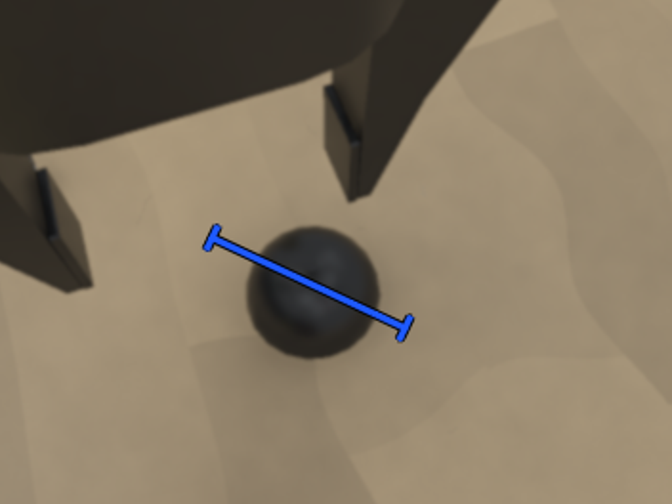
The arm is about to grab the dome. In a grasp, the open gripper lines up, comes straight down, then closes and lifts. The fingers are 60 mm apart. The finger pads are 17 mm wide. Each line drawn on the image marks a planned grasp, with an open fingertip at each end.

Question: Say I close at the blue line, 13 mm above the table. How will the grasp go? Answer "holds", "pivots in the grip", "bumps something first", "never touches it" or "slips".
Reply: slips
